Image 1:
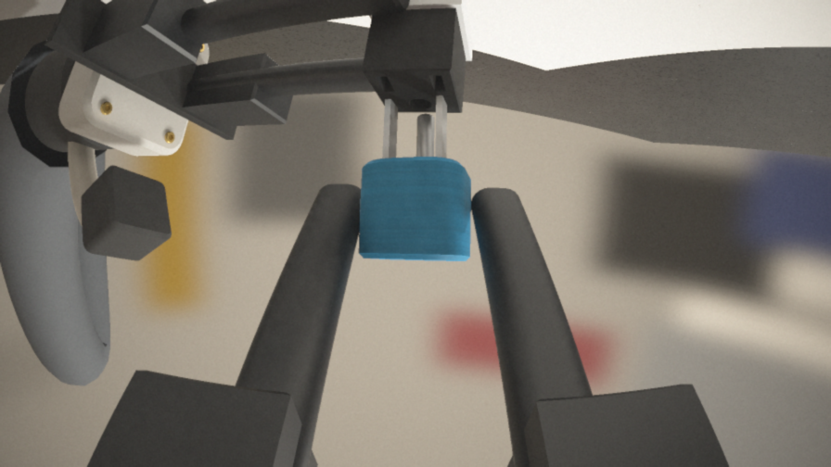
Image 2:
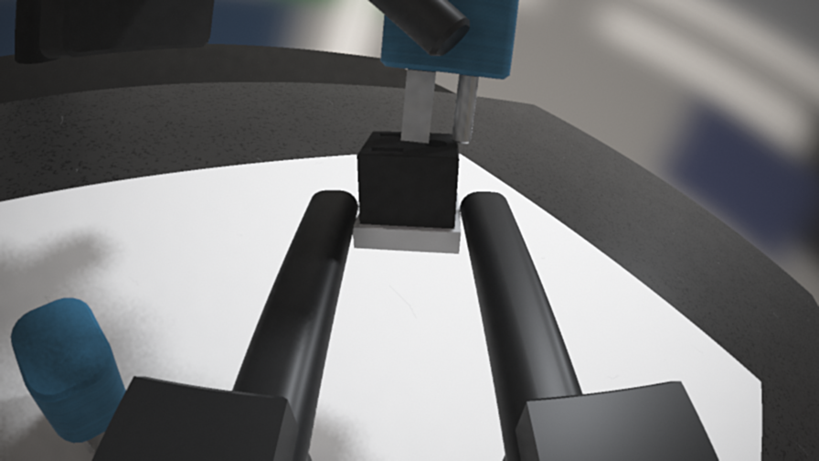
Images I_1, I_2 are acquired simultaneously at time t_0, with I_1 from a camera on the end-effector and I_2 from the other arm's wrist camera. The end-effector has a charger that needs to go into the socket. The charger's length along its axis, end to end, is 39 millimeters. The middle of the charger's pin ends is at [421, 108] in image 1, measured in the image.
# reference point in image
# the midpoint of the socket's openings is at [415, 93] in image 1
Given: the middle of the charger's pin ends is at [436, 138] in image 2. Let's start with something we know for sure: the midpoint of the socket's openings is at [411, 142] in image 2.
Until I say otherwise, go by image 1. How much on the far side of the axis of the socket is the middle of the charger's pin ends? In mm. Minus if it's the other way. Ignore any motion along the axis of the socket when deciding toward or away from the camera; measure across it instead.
5.9

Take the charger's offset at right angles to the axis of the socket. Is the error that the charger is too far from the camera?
Yes

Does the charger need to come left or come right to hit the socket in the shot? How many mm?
Left, 1.8 mm

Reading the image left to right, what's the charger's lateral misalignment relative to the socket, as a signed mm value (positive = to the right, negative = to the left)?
+1.8 mm
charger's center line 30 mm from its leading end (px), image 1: [418, 223]
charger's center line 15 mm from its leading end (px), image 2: [443, 77]
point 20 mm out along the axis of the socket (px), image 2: [412, 60]
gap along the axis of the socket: 1.1 mm
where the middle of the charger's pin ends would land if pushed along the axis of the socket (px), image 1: [421, 104]

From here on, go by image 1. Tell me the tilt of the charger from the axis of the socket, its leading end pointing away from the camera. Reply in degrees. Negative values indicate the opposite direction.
-3

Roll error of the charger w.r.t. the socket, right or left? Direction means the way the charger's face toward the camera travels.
left

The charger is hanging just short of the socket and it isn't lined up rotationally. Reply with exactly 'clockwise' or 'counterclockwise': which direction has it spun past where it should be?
counterclockwise

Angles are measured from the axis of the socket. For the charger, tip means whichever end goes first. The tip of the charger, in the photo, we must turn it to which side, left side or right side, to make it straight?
right

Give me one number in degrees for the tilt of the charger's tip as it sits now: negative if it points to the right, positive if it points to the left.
+5°
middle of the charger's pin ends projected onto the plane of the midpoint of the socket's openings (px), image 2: [436, 143]
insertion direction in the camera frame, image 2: [-0.01, 0.88, 0.48]
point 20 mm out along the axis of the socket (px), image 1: [406, 170]
